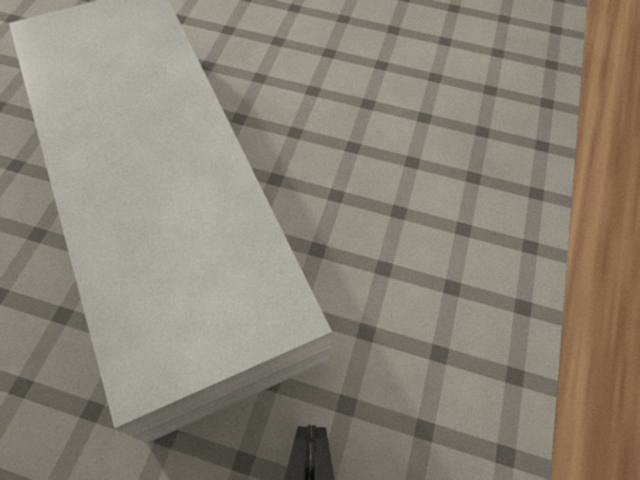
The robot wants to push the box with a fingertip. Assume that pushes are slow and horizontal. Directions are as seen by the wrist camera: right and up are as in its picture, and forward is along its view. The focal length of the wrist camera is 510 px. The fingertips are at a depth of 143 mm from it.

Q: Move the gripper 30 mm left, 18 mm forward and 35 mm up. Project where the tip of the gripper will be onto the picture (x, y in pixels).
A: [217, 312]

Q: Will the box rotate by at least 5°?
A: No
